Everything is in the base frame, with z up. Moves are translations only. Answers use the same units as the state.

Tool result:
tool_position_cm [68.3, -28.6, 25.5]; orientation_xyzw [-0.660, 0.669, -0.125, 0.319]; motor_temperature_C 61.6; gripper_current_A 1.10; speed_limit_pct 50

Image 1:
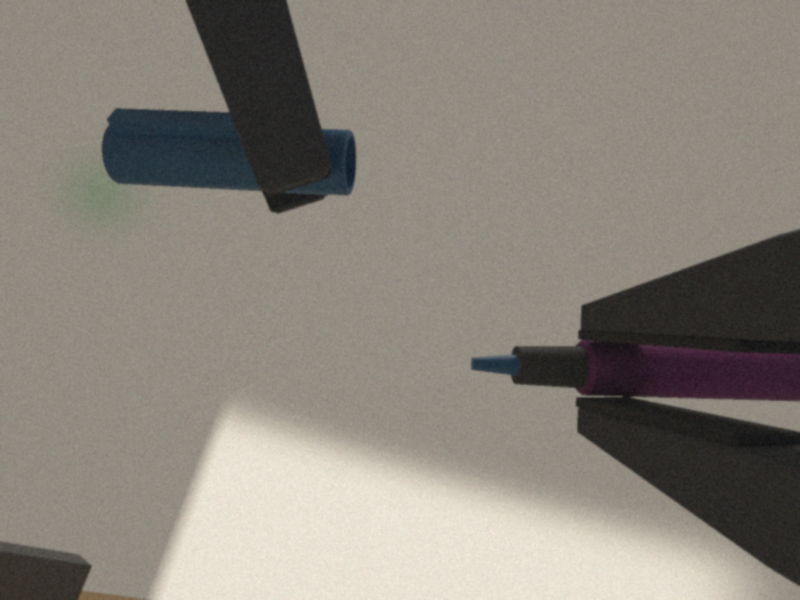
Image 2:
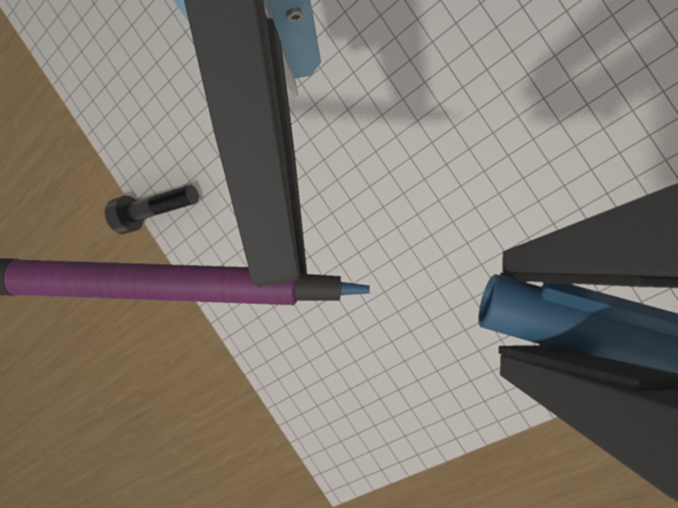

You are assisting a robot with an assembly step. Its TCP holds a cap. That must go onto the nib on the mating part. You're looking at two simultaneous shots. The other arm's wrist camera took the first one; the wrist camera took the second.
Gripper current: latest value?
1.10 A
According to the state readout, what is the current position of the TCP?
[68.3, -28.6, 25.5]
